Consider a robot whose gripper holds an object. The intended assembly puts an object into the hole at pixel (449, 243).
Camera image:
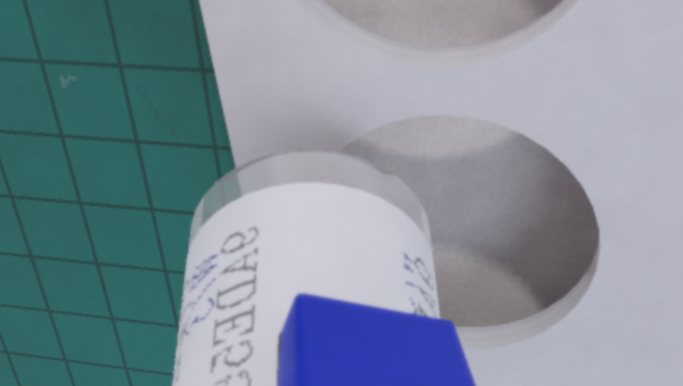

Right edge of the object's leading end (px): x=410, y=246
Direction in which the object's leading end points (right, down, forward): [0.00, -0.75, 0.66]
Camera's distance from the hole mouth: 14.3 cm
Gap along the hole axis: 6 mm
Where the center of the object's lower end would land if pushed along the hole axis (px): x=319, y=210

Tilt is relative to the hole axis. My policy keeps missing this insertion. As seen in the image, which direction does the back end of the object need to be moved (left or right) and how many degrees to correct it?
Left, 15 degrees

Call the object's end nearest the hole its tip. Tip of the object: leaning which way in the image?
Left

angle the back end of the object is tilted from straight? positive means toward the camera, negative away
-4°

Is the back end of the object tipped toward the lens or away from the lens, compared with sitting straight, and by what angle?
Away from the lens, 4°
